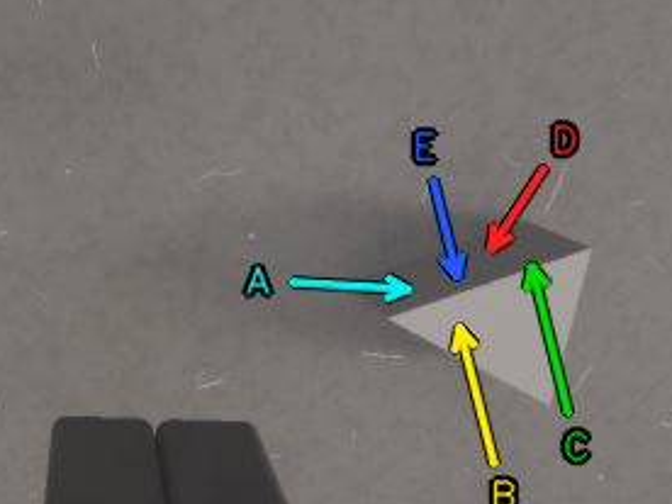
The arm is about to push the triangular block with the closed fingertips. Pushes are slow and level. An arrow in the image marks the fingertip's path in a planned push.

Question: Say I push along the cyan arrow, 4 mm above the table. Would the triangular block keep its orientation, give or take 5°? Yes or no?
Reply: Yes
